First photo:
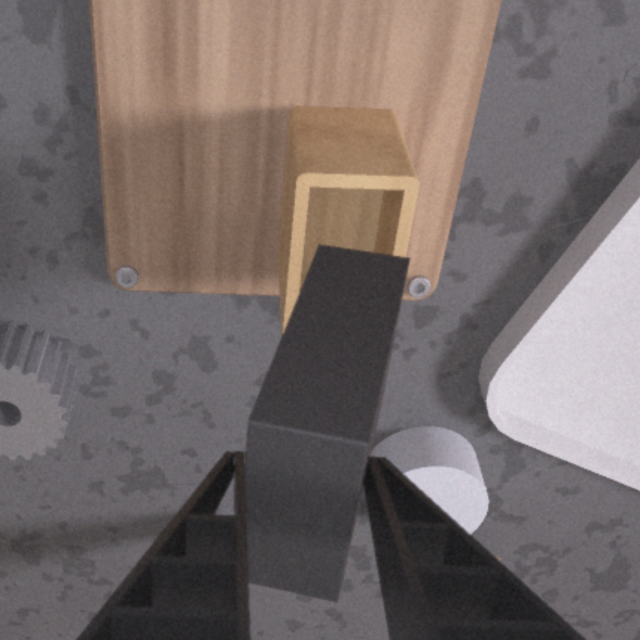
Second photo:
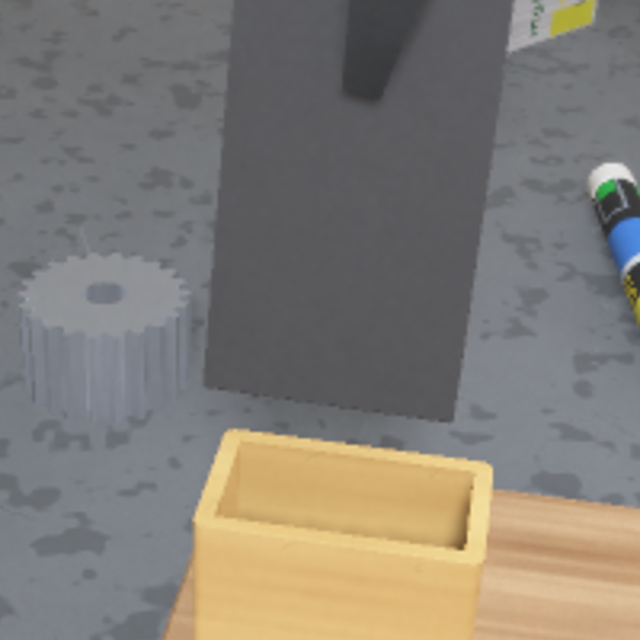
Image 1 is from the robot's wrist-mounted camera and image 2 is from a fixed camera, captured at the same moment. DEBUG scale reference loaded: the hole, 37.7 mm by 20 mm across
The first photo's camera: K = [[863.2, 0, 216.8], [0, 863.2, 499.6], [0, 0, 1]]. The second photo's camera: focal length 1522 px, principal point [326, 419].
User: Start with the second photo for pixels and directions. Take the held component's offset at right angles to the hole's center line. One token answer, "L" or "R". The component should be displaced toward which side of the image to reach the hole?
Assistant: R

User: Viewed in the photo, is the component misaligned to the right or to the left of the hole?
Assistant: Left

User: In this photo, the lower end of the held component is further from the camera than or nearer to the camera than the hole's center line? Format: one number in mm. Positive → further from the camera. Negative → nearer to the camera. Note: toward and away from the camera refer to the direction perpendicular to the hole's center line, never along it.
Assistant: 0.2

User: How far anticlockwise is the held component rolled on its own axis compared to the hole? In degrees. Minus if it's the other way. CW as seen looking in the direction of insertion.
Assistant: 0

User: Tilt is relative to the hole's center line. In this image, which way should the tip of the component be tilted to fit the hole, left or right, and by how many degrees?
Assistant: Right, 2 degrees

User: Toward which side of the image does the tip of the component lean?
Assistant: Left

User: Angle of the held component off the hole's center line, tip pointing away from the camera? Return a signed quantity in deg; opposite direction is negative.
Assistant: -14

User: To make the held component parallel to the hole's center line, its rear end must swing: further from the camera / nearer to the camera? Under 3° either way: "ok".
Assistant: Nearer

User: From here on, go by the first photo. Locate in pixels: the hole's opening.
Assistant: [345, 269]

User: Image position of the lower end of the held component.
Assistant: [352, 328]

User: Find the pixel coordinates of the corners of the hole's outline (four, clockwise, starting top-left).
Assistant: [309, 186], [404, 190], [377, 341], [294, 339]

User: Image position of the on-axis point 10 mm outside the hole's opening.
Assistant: [349, 292]

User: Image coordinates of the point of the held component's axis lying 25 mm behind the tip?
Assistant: [332, 395]

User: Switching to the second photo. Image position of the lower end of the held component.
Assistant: [334, 385]

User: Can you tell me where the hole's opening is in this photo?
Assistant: [348, 493]

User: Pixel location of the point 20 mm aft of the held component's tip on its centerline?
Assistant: [349, 253]

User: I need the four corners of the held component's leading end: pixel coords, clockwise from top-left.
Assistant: [227, 349], [459, 383], [453, 424], [202, 388]

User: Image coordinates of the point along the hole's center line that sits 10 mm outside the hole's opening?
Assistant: [352, 440]

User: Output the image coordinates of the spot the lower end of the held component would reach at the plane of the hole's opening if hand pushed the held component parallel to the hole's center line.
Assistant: [327, 490]

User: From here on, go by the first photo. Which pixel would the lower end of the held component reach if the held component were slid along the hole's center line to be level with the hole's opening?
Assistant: [344, 282]

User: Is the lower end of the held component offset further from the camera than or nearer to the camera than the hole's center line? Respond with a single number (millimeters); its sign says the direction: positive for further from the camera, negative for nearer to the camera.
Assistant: 3.1

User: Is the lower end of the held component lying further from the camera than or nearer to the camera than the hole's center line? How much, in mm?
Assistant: 3.1 mm further
